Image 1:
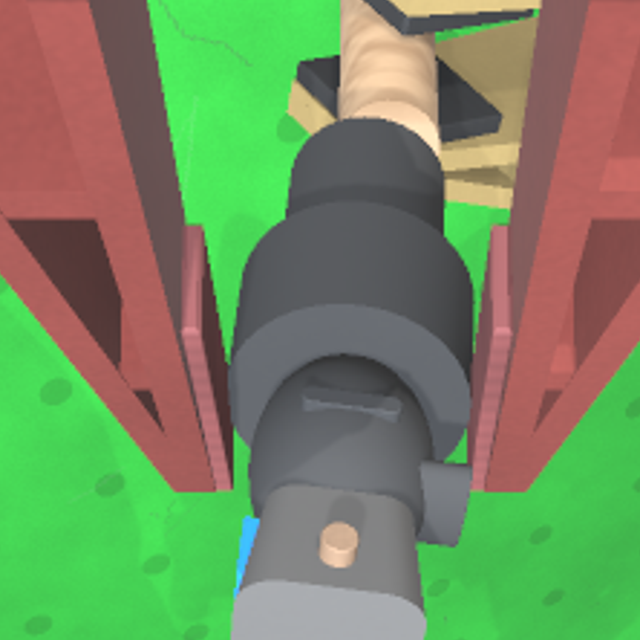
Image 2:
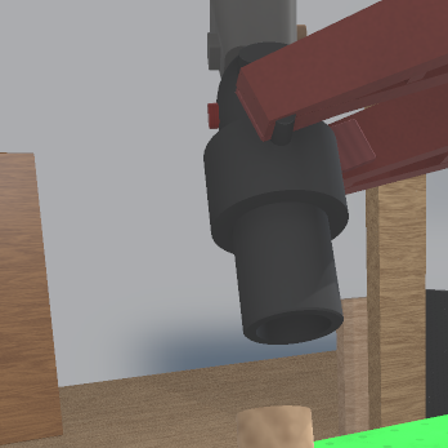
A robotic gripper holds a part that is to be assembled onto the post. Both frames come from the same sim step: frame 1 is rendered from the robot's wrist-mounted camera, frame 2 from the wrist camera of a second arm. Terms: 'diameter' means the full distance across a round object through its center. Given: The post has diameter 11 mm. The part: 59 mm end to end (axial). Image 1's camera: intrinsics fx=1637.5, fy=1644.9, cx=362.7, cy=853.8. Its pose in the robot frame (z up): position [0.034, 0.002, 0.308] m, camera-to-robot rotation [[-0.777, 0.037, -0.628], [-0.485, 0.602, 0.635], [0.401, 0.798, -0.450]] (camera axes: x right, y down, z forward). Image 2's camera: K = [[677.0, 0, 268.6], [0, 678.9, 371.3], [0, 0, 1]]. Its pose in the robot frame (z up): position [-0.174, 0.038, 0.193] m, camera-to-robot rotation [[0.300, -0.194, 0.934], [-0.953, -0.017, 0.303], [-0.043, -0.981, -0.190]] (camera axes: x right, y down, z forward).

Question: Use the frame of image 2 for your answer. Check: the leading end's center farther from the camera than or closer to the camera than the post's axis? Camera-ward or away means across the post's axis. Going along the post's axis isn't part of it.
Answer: Farther
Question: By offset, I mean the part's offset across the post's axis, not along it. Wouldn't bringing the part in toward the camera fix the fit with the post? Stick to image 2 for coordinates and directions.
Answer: Yes
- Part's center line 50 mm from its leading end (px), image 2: (257, 61)
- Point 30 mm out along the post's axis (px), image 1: (391, 330)
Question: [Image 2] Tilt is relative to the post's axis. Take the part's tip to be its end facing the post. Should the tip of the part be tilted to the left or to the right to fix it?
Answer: The tip should be tilted to the left.
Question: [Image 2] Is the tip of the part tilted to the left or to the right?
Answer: The tip is tilted to the right.
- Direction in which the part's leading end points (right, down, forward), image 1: [0.06, -0.85, 0.52]
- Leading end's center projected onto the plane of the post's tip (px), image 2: (300, 414)
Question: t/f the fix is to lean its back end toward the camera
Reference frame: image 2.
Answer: true
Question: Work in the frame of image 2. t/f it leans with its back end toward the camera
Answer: false
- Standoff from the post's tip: 13.5 mm
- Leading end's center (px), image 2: (293, 328)
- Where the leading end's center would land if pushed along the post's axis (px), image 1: (367, 107)
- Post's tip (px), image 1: (389, 148)
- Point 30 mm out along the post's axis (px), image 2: (260, 222)
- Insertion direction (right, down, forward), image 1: [0.00, -0.83, 0.55]
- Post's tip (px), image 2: (273, 412)
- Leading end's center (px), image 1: (368, 185)
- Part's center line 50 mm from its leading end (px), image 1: (333, 560)
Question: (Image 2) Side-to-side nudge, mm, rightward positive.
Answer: -3.9 mm
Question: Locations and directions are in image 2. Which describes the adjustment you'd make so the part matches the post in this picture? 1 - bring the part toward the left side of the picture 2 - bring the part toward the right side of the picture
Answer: 1
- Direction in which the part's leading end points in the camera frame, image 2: [0.12, 0.95, -0.27]
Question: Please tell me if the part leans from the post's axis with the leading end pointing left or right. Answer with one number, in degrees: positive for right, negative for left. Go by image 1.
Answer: 4
